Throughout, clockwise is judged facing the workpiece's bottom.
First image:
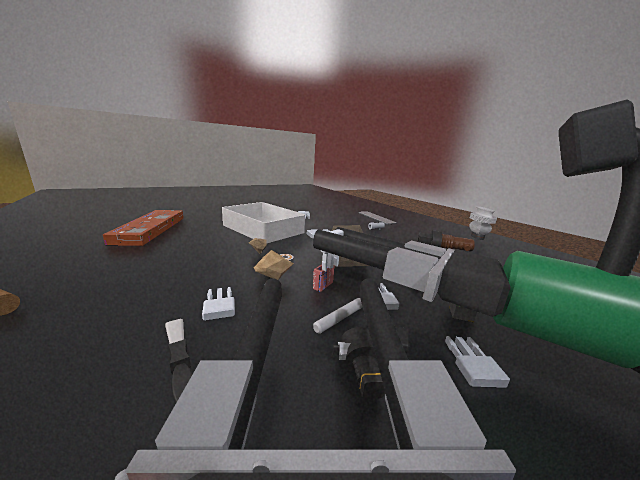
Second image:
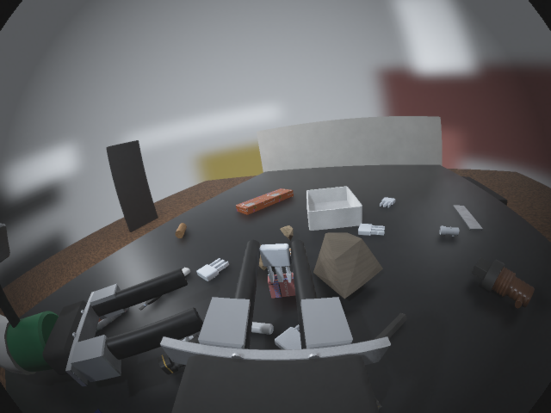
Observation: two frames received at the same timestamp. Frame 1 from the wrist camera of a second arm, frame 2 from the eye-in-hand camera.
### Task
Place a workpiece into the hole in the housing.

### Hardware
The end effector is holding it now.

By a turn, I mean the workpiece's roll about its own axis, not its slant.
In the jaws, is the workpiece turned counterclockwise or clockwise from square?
counterclockwise
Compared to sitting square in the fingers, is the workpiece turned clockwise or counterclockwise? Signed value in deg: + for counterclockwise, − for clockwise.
+13
